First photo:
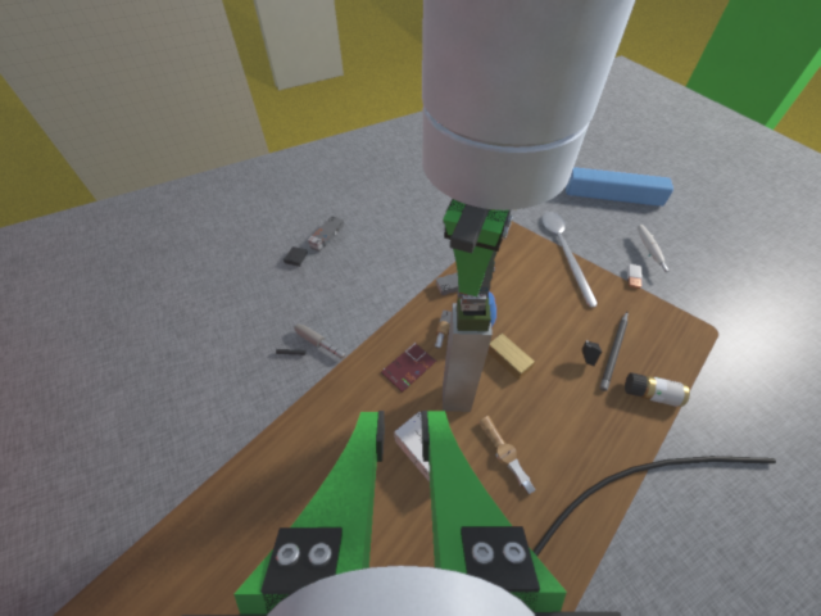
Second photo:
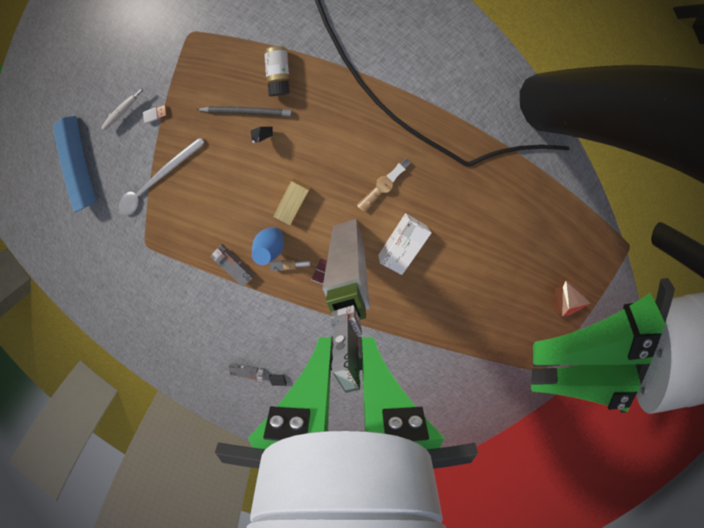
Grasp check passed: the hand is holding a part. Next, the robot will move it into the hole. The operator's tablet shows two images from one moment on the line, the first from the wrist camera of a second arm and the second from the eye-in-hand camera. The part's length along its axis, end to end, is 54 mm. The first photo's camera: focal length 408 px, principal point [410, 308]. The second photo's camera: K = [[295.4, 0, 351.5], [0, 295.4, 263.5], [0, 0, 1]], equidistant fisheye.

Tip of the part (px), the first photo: [471, 302]
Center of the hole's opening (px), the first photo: [474, 306]
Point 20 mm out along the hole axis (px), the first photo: [477, 287]
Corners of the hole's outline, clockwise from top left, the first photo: [462, 297], [484, 297], [486, 315], [463, 315]
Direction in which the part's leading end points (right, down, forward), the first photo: [0.04, 0.61, 0.79]
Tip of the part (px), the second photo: [346, 316]
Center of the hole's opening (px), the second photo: [346, 310]
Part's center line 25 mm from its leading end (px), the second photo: [346, 343]
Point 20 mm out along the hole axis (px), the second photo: [346, 329]
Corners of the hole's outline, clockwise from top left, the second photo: [331, 304], [353, 298], [360, 316], [339, 322]
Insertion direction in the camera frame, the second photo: [0.00, -0.45, 0.89]
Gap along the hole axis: 4 mm
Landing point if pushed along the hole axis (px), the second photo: [346, 313]
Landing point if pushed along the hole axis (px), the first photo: [471, 305]
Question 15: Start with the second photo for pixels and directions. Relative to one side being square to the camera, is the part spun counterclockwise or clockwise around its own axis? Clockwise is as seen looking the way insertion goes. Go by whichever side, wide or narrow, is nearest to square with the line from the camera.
Counterclockwise
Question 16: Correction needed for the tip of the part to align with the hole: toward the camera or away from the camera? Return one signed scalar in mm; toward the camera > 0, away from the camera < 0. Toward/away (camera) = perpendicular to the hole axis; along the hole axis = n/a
2
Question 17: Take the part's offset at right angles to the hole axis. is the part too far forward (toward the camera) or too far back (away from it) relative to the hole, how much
too far back, 2 mm
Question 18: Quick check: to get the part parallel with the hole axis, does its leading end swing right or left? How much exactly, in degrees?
Right, 1 degree
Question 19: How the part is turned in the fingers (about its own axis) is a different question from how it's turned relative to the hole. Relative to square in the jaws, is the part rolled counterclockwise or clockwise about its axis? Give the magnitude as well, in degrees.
Counterclockwise, 20 degrees
